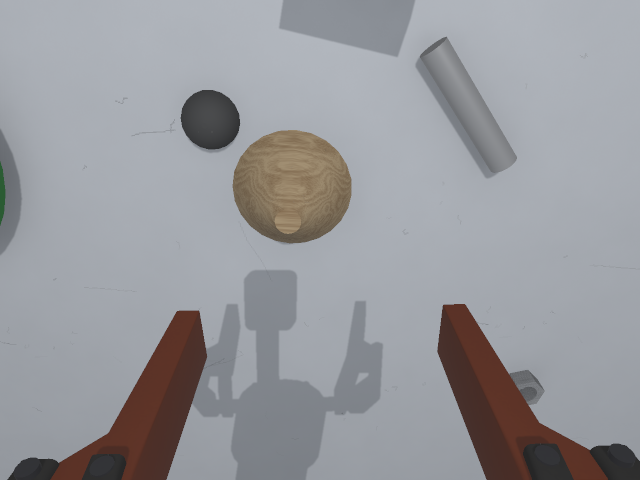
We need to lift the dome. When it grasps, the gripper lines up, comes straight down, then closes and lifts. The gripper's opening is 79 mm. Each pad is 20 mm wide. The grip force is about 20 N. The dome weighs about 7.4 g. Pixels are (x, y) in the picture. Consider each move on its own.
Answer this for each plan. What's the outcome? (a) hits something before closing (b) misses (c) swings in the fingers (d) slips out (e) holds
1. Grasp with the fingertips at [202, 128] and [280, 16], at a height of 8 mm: a
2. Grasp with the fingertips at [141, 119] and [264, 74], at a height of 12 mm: d
